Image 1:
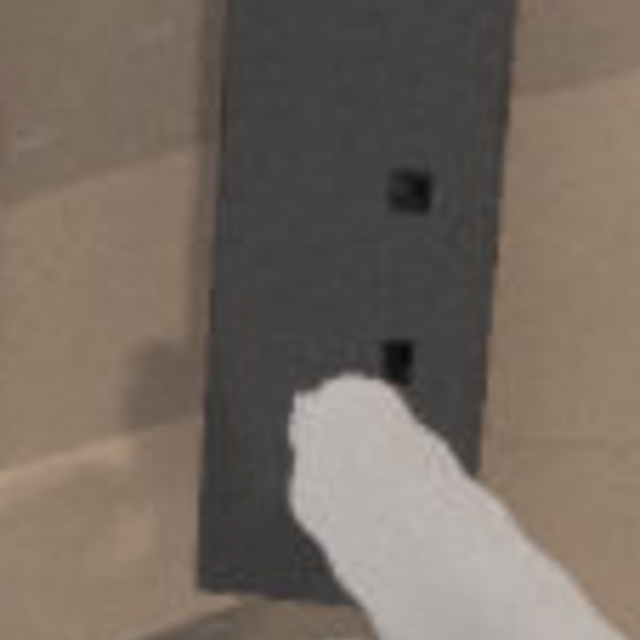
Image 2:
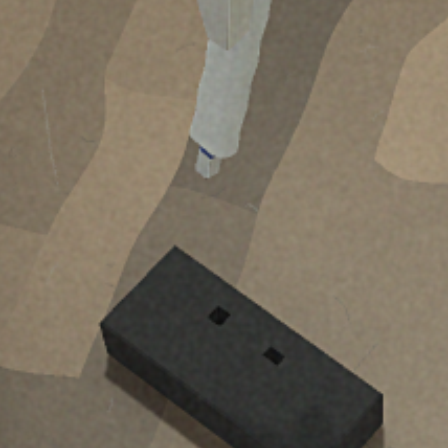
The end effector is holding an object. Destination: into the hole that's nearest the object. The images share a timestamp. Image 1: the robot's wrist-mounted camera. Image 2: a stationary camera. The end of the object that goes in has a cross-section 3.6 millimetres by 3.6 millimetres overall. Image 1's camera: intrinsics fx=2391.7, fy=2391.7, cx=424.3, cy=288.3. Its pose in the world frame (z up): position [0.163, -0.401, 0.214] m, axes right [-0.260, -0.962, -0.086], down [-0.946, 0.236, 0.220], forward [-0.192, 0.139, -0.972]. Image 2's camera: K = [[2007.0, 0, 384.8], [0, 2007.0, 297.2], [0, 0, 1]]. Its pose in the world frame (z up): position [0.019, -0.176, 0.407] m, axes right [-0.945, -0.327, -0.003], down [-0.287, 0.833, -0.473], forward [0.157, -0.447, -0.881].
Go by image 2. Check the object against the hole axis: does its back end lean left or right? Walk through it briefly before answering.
Tip at (206, 171)
30 mm back along its center line: (231, 58)
If it were straight, that would be at (194, 88)
The difference has a component of 42.3 px right
At about 5.2 px/mm, that's 42.3 / 5.2 = 8.1 mm
Its back end leans asin(8.1 / 30) = 16° that way, so its tip points left
Answer: right
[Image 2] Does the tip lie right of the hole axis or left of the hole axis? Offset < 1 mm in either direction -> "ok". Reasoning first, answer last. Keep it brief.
Tip at (206, 171), hole at (218, 315)
Gap along the axis ≈ 67.4 mm
Pushed straight in, it lands at (230, 323)
Its miss has a component of 10.0 px right
Scale that way ≈ 4.28 px/mm
Offset = 10.0 / 4.28 = 2.3 mm
Answer: right
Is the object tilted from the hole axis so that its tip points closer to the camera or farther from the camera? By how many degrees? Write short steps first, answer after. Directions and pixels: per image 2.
Tip at (206, 171)
30 mm back along its center line: (231, 58)
If it were straight, that would be at (194, 88)
The difference has a component of 30.4 px farther from the camera
At about 4.28 px/mm, that's 30.4 / 4.28 = 7.1 mm
Its back end leans asin(7.1 / 30) = 14° that way, so its tip points closer to the camera
Answer: closer, 14 deg
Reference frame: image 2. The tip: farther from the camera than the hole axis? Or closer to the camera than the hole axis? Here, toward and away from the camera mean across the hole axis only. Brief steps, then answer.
Tip at (206, 171), hole at (218, 315)
Gap along the axis ≈ 67.4 mm
Pushed straight in, it lands at (230, 323)
Its miss has a component of 9.1 px closer to the camera
Scale that way ≈ 3.77 px/mm
Offset = 9.1 / 3.77 = 2.4 mm
Answer: closer
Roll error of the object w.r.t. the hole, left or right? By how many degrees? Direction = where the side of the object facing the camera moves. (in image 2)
Can't tell exactly from this view: probably between 17 deg left and 19 deg right. A closer look or another angle would help.
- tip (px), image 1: (317, 418)
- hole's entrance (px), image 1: (409, 191)
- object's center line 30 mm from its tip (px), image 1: (441, 573)
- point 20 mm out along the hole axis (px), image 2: (212, 274)
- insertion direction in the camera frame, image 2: [0.00, 0.47, 0.88]
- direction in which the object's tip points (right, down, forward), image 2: [-0.22, 0.69, 0.69]
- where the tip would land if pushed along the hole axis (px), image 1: (408, 226)
